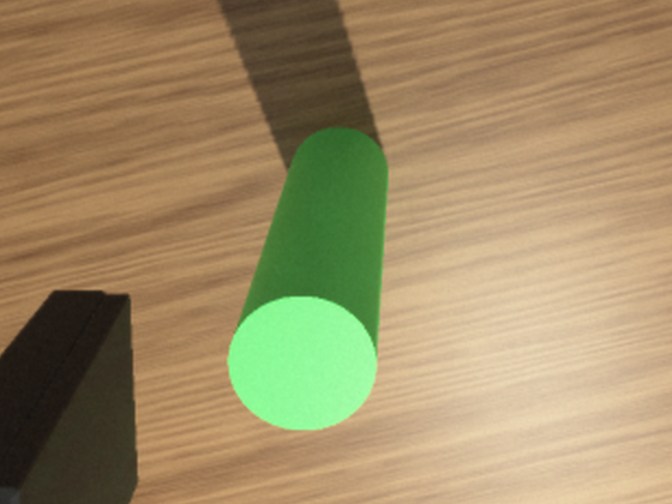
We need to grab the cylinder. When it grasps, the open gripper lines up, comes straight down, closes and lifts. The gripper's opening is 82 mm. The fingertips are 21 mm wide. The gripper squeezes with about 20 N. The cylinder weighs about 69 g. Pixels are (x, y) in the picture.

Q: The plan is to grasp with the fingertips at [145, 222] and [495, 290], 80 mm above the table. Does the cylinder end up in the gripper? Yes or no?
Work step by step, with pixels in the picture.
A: Way in: clear.
The fingers overlap it by 23 mm from their tips.
Width at the pads: 30 mm
Once gripped, the pads press on it about 10° from head-on.
Weight: about 69 g
Center of mass: [324, 249], 10 mm horizontally from the middle of where it's gripped
The pads can hold that.
Answer: Yes
